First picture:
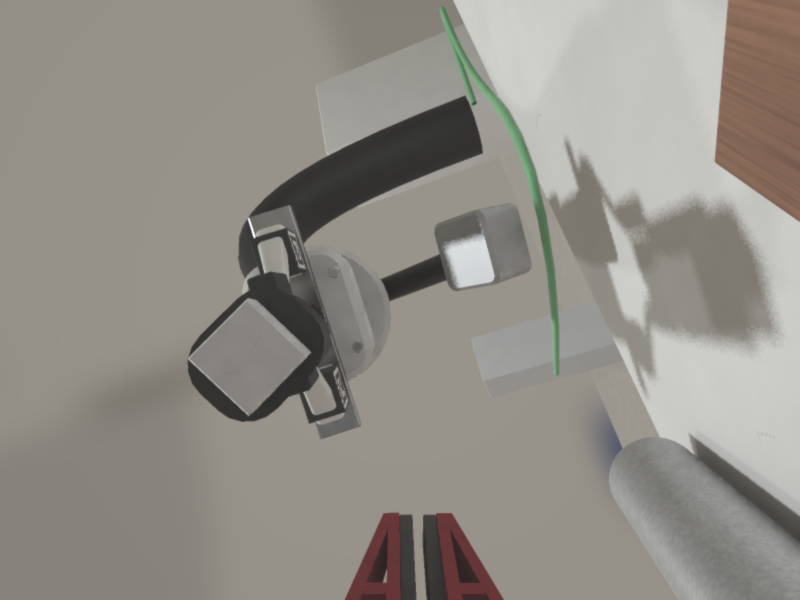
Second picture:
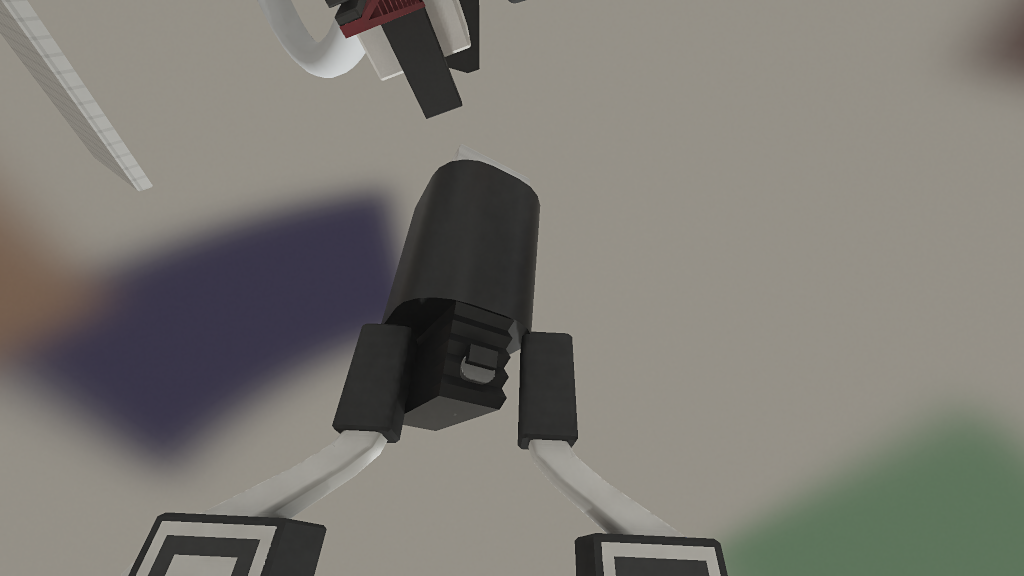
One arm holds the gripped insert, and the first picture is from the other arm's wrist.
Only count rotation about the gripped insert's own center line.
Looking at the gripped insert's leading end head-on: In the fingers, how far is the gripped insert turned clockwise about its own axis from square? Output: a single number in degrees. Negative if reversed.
-28.3
